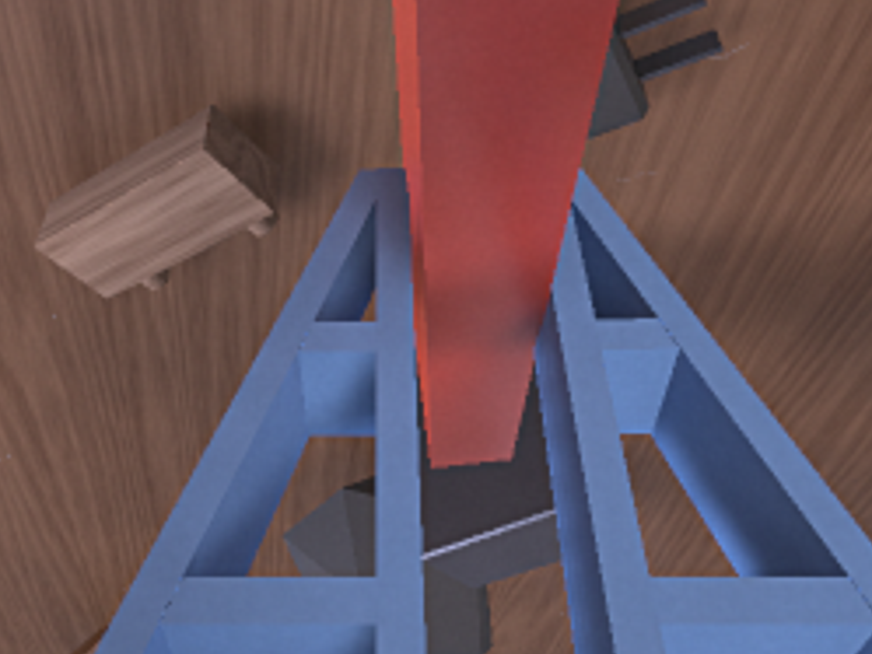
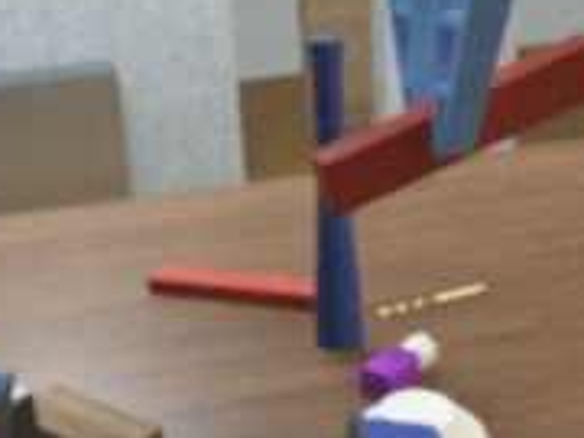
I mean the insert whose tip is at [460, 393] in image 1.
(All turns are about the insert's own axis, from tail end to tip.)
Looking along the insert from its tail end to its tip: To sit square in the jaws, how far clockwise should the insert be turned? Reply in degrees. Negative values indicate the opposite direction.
5.4
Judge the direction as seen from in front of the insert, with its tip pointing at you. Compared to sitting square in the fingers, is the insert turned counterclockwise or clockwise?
Clockwise
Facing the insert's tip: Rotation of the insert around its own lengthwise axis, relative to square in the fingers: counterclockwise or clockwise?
Clockwise
